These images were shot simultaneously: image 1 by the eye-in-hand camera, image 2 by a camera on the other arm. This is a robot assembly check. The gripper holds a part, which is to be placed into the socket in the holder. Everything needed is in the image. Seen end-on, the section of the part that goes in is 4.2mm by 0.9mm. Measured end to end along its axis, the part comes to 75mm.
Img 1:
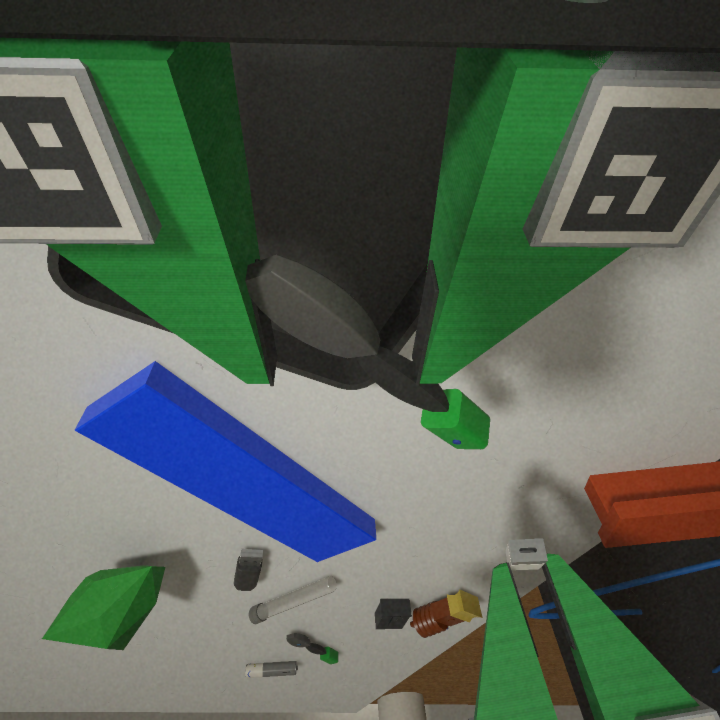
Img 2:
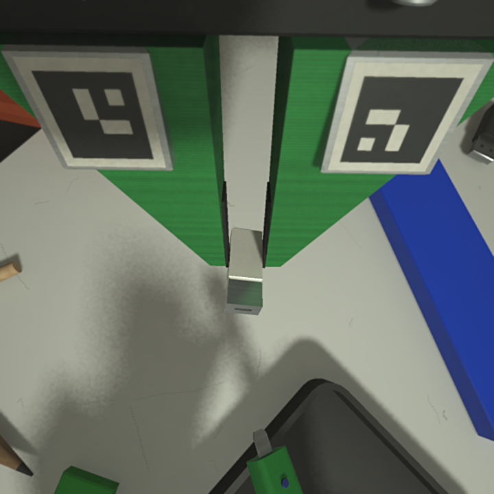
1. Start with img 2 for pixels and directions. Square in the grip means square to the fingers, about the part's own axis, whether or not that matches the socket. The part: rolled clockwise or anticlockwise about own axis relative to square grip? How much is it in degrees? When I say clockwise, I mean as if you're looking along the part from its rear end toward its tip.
Clockwise, 15.9°
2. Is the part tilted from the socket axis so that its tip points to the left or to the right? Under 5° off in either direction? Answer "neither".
Left
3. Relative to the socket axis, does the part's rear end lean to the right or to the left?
Right
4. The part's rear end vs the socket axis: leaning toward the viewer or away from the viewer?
Away
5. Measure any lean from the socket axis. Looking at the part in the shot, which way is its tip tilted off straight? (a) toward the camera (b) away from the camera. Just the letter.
a
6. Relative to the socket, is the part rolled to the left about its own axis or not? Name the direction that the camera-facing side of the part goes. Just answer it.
No
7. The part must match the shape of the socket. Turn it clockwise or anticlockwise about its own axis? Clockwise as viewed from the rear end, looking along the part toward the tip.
Anticlockwise
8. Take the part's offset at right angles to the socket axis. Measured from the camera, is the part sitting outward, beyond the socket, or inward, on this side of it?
Outward
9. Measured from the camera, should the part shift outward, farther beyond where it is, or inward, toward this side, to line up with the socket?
Inward
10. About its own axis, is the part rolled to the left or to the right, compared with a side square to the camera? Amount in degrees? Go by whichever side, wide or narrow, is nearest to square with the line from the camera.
Can't tell exactly from this view: somewhere between 15.0° right and 46.0° right. I'd look again from closer, or from another side.
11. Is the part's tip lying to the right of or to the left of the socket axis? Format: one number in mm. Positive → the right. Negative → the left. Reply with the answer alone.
4.4
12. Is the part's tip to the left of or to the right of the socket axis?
Right
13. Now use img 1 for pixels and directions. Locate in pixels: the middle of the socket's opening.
(528, 550)
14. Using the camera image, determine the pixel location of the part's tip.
(480, 438)
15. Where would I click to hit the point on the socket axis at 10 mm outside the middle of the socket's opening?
(531, 544)
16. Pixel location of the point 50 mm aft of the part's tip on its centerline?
(364, 349)
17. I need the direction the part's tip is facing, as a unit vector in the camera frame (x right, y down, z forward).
[0.59, 0.43, 0.68]
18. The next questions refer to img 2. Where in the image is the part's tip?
(257, 430)
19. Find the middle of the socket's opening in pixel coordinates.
(243, 309)
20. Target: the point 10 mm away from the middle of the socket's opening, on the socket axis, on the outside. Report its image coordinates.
(241, 350)
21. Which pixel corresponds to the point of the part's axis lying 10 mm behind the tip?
(272, 472)
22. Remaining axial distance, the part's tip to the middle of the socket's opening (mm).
24.3 mm
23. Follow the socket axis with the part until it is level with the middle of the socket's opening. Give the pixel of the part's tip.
(258, 340)
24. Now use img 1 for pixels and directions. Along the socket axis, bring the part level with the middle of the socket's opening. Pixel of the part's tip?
(480, 466)
